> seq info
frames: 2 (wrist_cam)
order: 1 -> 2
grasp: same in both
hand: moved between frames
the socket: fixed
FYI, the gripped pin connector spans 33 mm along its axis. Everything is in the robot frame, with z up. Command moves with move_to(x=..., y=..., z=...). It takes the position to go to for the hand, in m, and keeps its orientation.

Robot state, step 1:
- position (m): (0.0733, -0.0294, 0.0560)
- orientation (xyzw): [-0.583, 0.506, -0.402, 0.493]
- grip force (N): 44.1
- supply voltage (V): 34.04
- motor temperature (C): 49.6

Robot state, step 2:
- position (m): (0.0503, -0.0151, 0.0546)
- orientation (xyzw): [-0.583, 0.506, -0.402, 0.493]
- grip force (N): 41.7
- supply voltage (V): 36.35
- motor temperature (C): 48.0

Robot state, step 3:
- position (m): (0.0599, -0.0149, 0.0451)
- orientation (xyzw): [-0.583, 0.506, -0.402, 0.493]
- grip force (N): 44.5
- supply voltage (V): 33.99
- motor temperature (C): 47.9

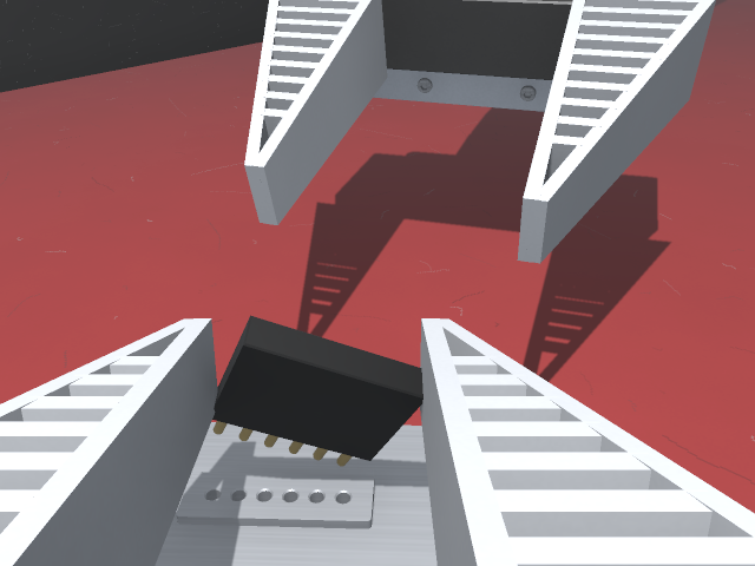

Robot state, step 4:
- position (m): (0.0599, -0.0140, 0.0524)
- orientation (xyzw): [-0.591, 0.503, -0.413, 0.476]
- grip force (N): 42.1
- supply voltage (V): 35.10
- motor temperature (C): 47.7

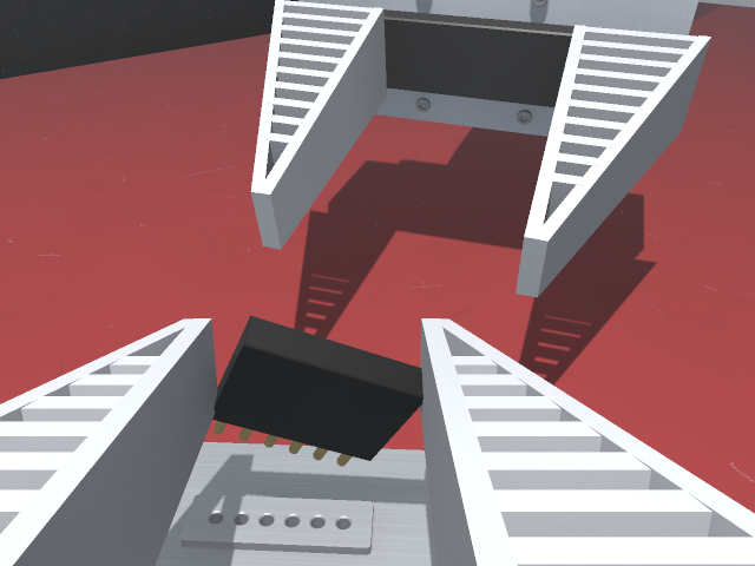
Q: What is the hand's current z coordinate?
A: 0.0524

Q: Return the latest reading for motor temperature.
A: 47.7 C
